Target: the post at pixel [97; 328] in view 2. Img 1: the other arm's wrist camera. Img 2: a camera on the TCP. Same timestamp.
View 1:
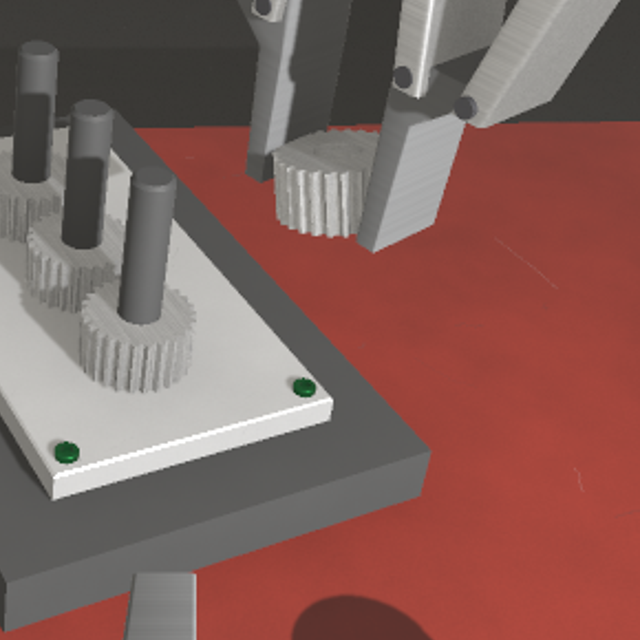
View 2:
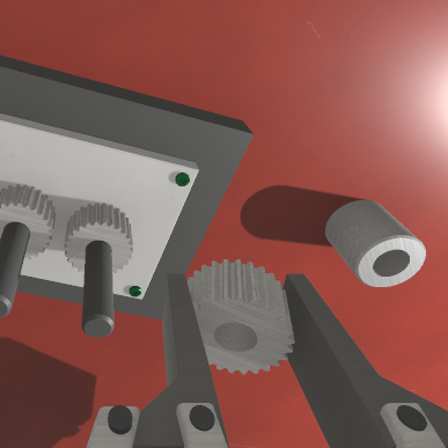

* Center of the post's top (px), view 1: (154, 176)
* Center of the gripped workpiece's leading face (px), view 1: (340, 211)
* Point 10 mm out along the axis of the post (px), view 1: (158, 139)
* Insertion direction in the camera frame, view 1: [-0.11, 0.85, 0.52]
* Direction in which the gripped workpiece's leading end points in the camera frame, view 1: [0.07, 0.93, 0.36]
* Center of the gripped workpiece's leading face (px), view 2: (234, 297)
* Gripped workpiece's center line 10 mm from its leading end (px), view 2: (234, 323)
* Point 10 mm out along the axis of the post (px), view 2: (97, 355)
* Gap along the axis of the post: 5.0 mm
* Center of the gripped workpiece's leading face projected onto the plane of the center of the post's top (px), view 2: (229, 285)
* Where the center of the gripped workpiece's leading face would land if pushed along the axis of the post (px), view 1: (337, 230)
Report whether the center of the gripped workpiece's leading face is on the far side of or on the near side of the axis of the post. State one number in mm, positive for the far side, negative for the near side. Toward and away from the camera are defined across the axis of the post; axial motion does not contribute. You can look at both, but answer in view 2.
-11.3
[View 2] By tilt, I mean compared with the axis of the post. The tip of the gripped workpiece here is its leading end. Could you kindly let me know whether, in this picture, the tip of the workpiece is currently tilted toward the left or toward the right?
The tip is tilted toward the right.
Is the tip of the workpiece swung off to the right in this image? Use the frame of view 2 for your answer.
Yes.
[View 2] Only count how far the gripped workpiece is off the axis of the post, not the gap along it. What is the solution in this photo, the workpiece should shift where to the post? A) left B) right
A
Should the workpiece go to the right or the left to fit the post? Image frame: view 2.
It should go to the left.
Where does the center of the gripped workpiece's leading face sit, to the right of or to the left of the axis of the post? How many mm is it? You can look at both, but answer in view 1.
Right, 43.5 mm
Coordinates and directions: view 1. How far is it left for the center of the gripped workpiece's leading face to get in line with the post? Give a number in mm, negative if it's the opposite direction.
43.5
